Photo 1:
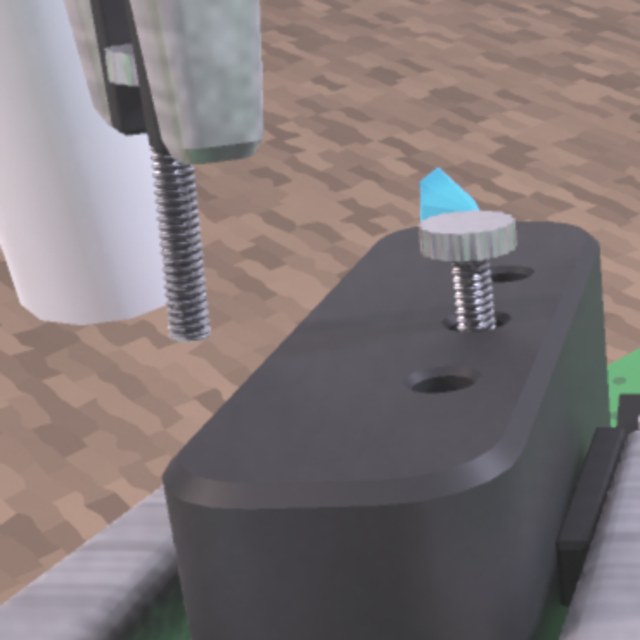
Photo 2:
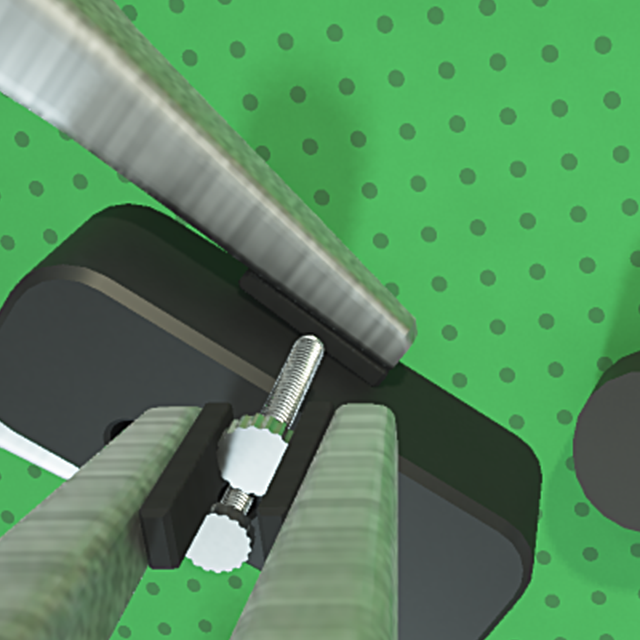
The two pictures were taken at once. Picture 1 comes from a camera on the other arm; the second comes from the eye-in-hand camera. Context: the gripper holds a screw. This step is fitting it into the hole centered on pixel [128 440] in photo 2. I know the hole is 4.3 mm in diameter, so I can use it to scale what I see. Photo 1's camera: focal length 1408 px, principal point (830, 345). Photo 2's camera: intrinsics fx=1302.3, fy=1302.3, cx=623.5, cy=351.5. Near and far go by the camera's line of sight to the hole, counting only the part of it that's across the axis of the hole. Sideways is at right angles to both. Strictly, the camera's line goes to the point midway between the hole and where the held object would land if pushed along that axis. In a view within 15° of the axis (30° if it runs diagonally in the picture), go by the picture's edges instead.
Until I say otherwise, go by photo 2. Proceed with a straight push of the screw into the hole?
Not yet. Swing the screw's back end 3° nearer to the camera, pivoting on its tip. Move the screw 10.6 mm to the left and 20.4 mm further from the camera. Then push it straight in.
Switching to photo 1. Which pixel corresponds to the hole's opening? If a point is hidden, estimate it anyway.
(442, 379)
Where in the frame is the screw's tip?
(190, 336)
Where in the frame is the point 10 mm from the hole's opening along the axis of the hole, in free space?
(427, 240)
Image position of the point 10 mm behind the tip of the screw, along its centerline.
(177, 207)
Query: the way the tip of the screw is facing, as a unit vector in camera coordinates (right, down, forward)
[-0.05, 0.95, 0.31]
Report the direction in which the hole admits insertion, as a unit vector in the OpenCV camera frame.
[0.01, 0.94, 0.33]
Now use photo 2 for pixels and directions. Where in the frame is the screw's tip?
(309, 347)
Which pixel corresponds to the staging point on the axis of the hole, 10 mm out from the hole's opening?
(94, 489)
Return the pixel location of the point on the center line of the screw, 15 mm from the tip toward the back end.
(273, 423)
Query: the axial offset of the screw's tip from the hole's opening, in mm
0.2
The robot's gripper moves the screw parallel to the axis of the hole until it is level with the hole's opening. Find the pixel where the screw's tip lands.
(310, 346)
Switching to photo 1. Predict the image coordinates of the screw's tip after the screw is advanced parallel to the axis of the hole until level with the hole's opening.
(190, 339)
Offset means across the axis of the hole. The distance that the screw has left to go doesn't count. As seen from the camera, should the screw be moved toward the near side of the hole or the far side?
near
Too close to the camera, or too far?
Too far.
